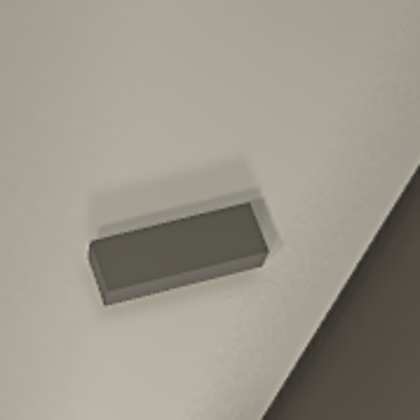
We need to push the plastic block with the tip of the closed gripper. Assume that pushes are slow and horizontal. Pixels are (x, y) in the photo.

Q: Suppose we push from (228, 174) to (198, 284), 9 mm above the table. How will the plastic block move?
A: It slides, and turns clockwise by about 50° (seen from above).
